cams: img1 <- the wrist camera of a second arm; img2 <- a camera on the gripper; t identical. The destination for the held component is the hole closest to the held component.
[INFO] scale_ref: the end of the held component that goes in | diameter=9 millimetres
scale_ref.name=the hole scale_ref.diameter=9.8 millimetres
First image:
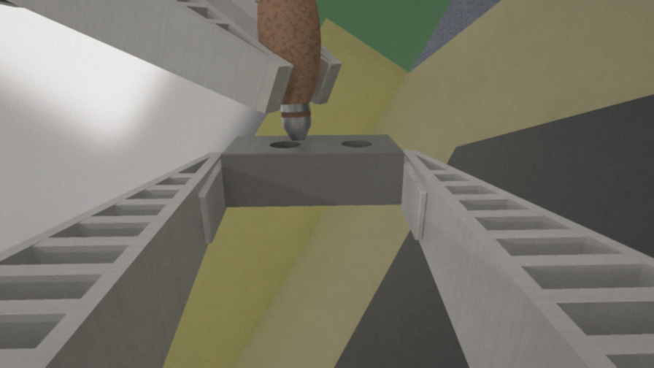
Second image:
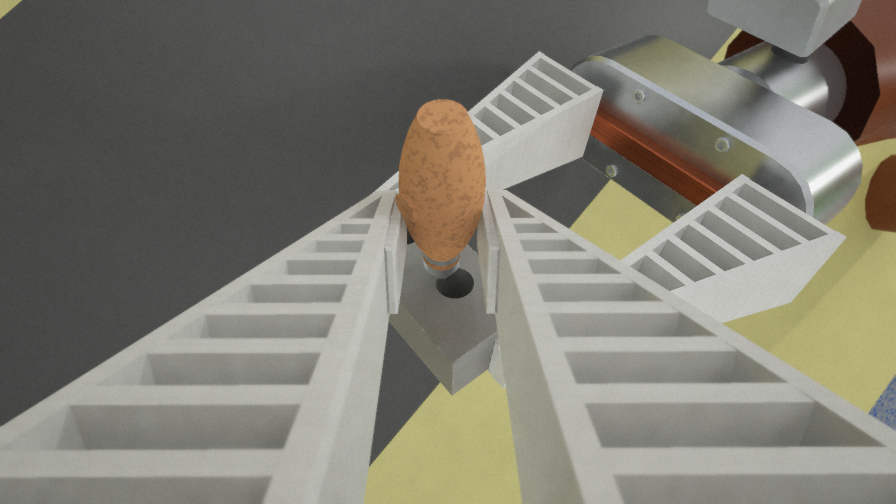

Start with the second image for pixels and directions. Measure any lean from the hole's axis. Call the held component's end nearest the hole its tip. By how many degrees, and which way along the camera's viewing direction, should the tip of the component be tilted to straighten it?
4° toward the camera
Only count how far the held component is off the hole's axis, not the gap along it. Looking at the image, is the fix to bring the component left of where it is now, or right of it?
The fix is to bring it right.
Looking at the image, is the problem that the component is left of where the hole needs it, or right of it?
It's left of it.
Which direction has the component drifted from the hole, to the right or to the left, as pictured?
It has drifted to the left.
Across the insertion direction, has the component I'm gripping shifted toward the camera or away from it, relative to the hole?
It has shifted away from the camera.
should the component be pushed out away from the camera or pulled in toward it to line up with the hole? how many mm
pulled in toward the camera, 2.4 mm
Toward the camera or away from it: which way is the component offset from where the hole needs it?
Away
